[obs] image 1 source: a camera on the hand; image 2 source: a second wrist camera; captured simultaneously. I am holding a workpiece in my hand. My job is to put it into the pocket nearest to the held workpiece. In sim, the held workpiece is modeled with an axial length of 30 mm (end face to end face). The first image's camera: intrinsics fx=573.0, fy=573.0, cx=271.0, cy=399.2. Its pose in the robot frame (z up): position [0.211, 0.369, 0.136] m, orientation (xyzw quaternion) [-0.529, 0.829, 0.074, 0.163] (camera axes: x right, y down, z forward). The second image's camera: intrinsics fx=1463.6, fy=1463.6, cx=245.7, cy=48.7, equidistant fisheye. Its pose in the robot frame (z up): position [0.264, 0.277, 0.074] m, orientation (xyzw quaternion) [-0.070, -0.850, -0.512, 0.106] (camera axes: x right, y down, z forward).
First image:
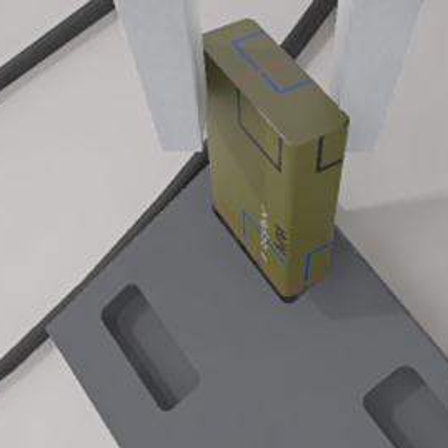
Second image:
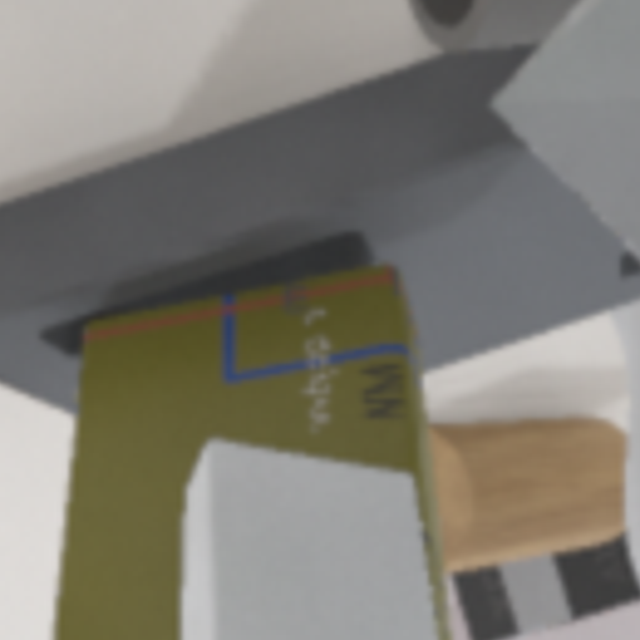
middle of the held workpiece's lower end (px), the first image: (268, 238)
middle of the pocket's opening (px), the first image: (267, 235)
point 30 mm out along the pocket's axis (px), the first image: (189, 166)
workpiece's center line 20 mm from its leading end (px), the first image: (269, 144)
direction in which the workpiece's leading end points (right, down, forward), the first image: [-0.01, 0.44, 0.90]
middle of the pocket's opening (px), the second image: (209, 298)
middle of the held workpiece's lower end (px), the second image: (251, 333)
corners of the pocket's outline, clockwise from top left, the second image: (30, 332), (359, 226), (379, 264), (76, 361)
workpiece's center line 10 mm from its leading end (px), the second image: (251, 431)
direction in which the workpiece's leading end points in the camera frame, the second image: [0.00, -0.57, 0.82]
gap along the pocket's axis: 3.9 mm
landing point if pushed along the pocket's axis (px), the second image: (238, 288)
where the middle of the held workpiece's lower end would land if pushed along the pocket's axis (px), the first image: (276, 245)
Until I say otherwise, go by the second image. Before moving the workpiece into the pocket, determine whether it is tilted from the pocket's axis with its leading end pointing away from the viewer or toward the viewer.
away
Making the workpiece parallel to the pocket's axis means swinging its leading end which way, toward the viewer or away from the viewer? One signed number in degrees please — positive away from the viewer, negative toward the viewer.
-29
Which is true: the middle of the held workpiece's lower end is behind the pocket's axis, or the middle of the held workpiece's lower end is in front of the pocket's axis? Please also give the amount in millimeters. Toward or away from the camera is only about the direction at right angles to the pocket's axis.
in front, 0.6 mm
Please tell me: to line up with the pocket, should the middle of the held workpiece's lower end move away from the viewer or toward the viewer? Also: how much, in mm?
away, 0.6 mm
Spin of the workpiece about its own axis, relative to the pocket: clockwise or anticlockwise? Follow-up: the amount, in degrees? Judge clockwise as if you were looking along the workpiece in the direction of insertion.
clockwise, 1 degree
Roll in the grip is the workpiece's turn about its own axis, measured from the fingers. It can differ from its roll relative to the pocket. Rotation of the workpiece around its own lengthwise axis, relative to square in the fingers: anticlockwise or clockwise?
anticlockwise
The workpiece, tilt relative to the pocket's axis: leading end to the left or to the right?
right
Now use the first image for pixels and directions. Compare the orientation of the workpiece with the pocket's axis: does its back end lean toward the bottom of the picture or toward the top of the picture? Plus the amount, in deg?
up, 23 degrees
